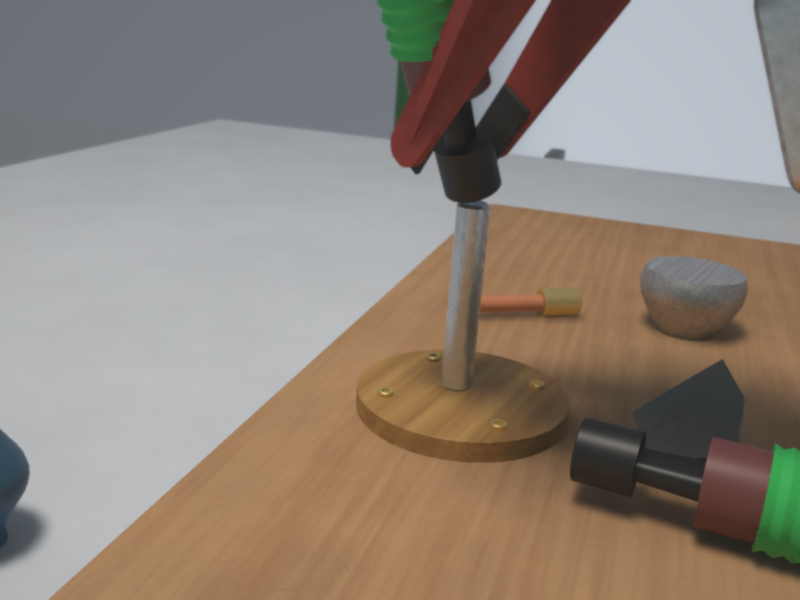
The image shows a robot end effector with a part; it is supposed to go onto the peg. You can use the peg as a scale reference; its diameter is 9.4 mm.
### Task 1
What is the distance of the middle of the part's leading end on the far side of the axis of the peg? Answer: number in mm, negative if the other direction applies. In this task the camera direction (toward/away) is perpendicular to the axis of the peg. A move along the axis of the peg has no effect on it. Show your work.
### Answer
Leading end at (473, 188), peg at (473, 202)
Gap along the axis ≈ 3.7 mm
Pushed straight on, it lands at (472, 201)
Its miss has a component of 1.3 px farther from the camera
Scale that way ≈ 0.79 px/mm
Offset = 1.3 / 0.79 = 1.6 mm
So: 1.6

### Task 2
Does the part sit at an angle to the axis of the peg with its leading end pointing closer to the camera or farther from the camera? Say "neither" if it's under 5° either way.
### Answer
farther

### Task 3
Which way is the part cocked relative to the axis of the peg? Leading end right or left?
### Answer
right
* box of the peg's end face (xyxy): [460, 199, 487, 205]
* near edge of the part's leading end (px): (474, 202)
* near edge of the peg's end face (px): (473, 205)
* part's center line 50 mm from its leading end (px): (432, 11)
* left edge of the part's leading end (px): (445, 192)
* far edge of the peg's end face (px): (474, 199)
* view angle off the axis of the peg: 77°
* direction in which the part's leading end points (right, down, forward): [0.24, 0.78, 0.58]
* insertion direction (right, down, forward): [-0.07, 0.94, 0.34]
